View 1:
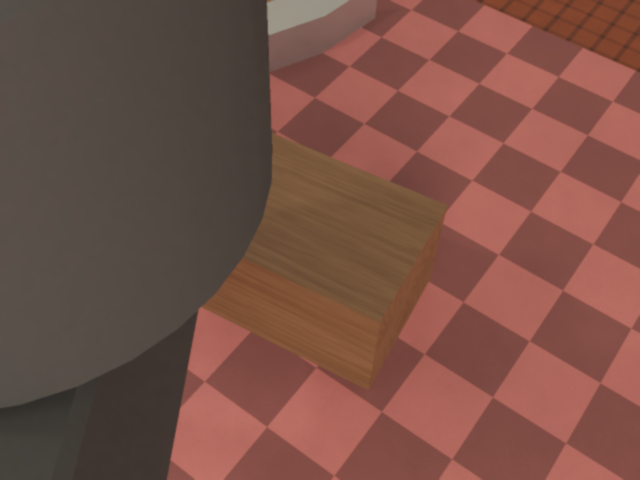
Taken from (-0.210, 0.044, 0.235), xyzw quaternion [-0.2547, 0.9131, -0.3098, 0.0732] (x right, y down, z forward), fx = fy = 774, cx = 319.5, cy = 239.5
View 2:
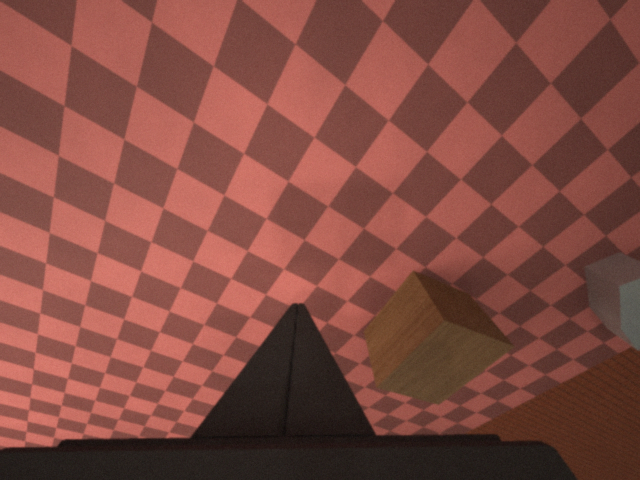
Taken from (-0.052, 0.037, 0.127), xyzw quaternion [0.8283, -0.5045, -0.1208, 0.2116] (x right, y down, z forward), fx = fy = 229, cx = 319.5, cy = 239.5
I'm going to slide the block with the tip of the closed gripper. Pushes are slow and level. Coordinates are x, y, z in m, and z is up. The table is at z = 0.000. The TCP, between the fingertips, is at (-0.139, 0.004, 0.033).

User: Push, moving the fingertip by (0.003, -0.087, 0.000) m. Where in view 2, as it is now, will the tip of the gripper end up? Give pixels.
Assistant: (424, 349)

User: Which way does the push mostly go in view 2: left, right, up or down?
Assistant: right

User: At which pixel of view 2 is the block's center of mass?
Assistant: (425, 337)

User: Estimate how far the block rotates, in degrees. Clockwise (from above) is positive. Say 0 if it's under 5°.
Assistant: 0
